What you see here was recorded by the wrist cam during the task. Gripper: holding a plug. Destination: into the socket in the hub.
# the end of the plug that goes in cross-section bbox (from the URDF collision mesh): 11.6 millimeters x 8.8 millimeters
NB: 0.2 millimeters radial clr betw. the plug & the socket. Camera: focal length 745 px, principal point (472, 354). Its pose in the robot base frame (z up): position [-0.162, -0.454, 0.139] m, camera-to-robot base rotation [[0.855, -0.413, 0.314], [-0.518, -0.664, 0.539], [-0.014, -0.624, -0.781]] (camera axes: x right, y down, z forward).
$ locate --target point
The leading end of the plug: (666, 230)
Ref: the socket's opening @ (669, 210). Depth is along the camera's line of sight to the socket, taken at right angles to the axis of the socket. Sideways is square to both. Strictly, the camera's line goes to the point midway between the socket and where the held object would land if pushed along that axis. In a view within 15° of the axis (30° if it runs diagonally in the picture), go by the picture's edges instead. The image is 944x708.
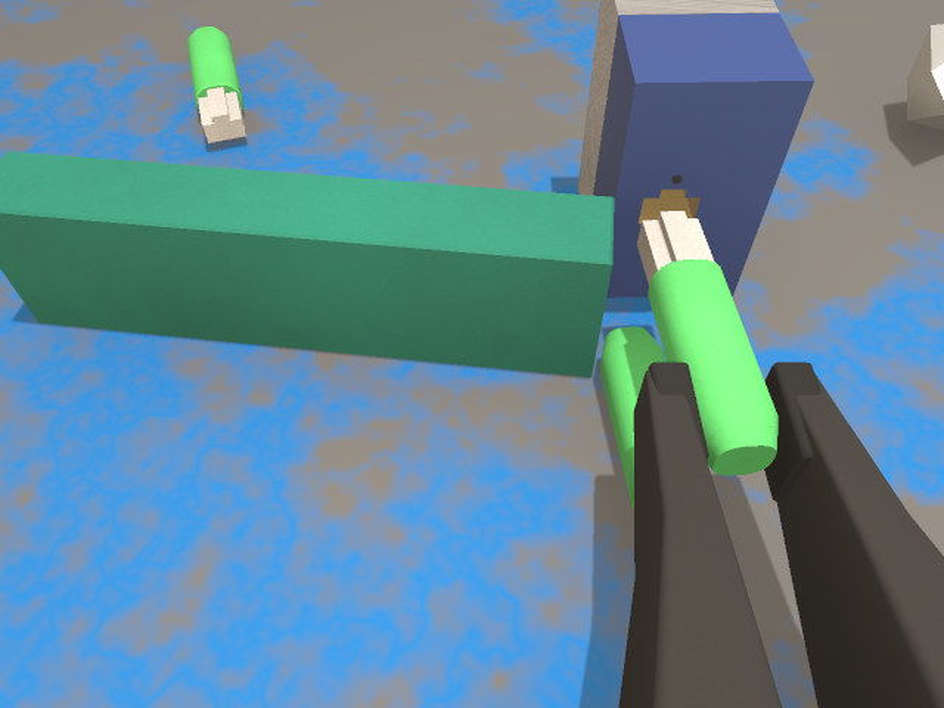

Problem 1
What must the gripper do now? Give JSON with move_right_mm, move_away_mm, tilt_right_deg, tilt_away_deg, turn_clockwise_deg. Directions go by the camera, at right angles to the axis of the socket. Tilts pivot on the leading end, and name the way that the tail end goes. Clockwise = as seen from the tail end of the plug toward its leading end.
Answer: {"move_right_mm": 1.5, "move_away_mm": -0.3, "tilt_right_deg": -3, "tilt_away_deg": -1, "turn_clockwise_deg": -1}
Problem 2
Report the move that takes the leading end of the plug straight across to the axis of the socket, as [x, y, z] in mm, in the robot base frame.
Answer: [1.1, -0.6, 0.8]
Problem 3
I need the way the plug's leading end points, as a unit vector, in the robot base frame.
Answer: [0.46, 0.89, 0.00]
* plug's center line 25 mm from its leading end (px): (696, 319)
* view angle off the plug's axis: 45°
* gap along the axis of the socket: 5.3 mm
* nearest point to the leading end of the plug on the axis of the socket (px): (673, 227)
